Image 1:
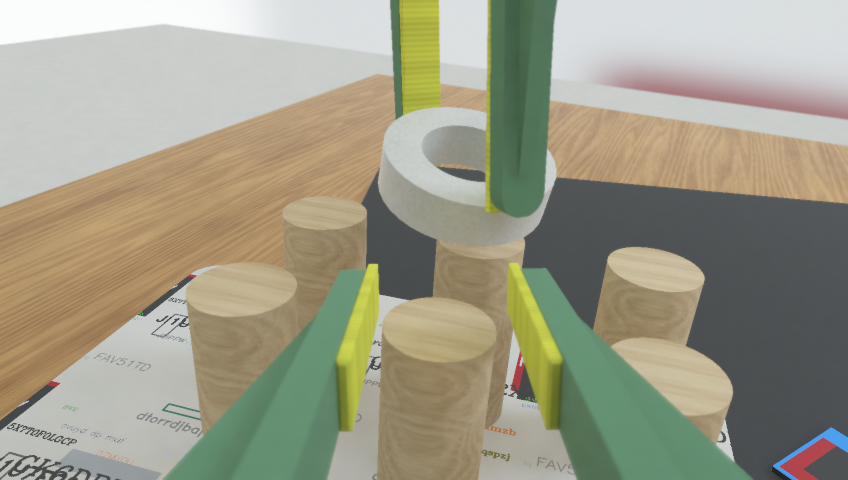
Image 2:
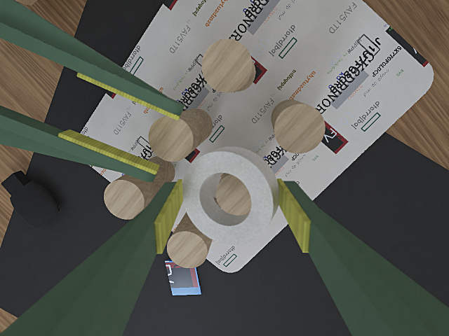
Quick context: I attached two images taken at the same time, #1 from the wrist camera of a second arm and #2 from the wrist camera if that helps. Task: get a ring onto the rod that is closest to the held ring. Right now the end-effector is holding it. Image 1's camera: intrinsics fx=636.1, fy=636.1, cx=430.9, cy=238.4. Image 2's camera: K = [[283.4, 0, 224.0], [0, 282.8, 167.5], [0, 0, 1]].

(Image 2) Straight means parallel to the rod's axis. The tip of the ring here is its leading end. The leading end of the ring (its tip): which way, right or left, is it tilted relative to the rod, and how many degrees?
Right, 15°
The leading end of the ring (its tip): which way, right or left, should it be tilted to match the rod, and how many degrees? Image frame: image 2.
Left, 15°
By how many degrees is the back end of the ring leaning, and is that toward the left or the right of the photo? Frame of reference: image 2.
15°, toward the left.
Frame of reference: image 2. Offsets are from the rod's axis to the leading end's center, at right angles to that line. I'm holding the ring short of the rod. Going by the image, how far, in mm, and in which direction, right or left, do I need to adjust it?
2 mm, right
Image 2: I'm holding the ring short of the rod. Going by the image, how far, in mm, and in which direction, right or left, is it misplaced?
2 mm, left
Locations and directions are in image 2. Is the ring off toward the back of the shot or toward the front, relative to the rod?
Toward the front
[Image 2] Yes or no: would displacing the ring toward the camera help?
No
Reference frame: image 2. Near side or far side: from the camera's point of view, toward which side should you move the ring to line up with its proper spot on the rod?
Far side
